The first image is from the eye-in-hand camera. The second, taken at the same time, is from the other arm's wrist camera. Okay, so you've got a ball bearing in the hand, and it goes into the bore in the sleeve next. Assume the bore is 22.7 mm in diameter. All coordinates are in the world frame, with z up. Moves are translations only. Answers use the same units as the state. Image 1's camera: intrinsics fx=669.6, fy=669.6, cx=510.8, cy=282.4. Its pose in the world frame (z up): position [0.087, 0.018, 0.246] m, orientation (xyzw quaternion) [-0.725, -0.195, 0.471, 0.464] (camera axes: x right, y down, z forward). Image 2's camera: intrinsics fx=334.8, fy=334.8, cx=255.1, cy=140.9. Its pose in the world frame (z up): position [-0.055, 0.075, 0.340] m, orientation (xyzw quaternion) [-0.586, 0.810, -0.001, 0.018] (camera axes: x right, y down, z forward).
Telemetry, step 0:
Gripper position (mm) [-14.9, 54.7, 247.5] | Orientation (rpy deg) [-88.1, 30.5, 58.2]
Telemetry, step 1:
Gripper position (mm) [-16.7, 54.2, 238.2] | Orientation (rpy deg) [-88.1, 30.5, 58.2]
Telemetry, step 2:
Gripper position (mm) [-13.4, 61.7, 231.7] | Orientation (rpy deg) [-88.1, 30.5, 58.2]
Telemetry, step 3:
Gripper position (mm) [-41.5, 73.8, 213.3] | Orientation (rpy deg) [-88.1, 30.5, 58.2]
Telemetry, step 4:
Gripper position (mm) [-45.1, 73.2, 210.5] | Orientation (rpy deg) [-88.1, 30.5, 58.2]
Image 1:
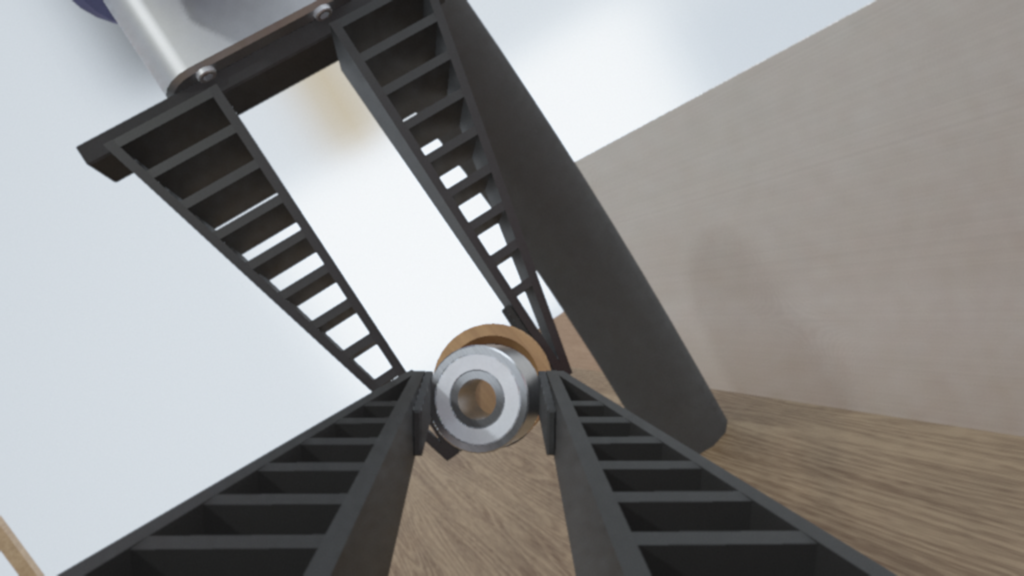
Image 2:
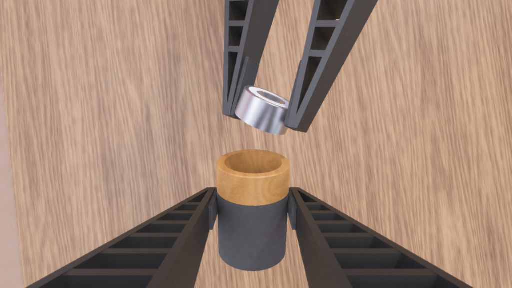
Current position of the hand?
[-45.1, 73.2, 210.5]
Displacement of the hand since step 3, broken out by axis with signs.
[-3.6, -0.6, -2.8]
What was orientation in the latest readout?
[-88.1, 30.5, 58.2]
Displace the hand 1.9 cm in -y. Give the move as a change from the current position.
[0.0, -19.0, 0.0]
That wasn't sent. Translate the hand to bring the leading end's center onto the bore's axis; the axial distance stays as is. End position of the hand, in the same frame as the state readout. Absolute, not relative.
[-45.6, 76.0, 214.5]
